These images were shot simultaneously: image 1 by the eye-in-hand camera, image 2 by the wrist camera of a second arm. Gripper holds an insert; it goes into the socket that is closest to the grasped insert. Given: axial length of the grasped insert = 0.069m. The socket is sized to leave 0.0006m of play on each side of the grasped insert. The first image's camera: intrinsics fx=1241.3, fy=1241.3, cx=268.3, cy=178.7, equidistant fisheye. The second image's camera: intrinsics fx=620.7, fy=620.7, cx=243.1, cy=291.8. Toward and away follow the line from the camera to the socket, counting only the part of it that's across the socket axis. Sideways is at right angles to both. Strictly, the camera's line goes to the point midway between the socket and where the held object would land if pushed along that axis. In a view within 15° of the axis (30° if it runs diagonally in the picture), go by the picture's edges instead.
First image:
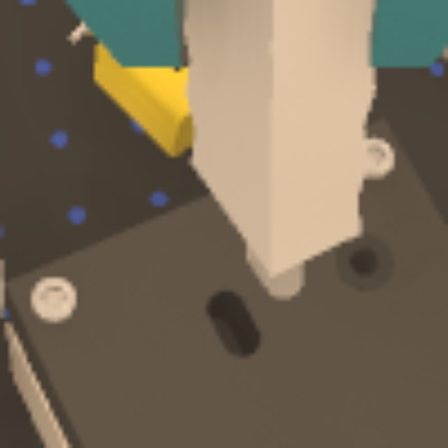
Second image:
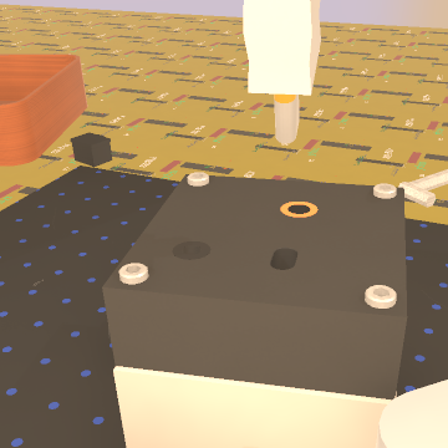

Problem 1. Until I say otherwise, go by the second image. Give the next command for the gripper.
Tilt the insert's top 2 degrees right and 19 degrees farther from the camera, pivoting on its lower end. Move the insert 1.5 mm closer to the camera. Then slide it straight in.
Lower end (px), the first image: (273, 271)
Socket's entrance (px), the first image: (234, 323)
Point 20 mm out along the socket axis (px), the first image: (255, 284)
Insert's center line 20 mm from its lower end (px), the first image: (274, 171)
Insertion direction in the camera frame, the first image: [-0.17, 0.37, 0.92]
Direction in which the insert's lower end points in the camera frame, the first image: [0.00, 0.62, 0.78]
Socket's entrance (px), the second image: (284, 258)
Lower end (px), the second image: (287, 130)
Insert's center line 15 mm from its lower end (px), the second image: (285, 66)
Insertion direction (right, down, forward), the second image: [0.02, 0.84, 0.54]
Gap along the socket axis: 30.4 mm
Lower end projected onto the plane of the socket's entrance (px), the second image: (285, 255)
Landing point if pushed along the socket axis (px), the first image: (238, 332)
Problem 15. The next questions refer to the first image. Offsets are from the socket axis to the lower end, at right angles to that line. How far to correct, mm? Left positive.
1.2 mm
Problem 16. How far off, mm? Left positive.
-1.2 mm
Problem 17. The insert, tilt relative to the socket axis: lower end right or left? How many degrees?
16 degrees right
